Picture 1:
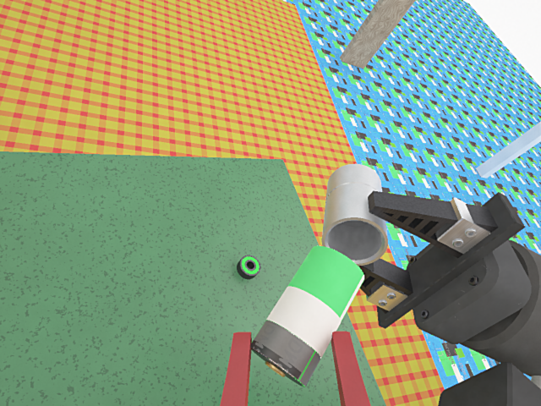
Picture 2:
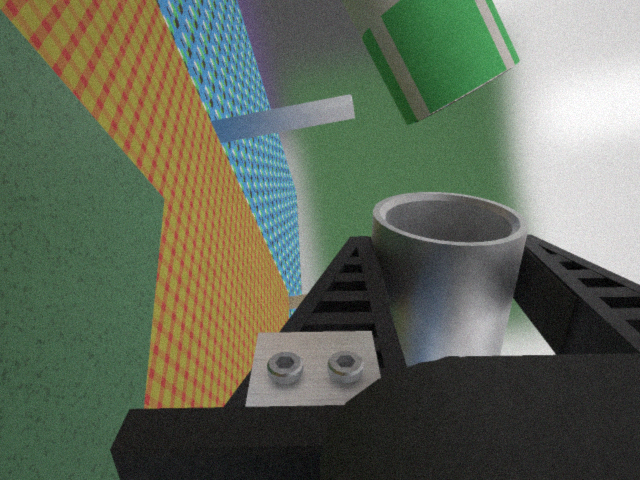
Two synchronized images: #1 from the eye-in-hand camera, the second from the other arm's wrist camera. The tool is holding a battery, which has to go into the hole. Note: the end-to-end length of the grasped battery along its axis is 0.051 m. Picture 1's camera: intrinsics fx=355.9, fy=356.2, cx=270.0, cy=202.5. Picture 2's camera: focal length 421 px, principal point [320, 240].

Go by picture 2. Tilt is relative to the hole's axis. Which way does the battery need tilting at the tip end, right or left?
Left
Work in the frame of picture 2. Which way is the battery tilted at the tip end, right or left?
Right
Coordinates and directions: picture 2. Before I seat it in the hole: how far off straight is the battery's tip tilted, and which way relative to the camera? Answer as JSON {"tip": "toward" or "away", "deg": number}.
{"tip": "toward", "deg": 2}
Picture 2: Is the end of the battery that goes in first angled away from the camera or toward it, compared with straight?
toward
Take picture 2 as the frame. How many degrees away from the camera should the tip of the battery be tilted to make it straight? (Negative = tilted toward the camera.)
2°
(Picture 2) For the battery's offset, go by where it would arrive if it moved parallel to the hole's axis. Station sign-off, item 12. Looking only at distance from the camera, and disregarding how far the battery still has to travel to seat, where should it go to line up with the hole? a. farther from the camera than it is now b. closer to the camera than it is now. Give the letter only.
b
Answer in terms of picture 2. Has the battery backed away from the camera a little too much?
Yes
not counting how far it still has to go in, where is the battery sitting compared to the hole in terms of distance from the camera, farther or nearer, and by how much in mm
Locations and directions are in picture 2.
farther, 11.5 mm
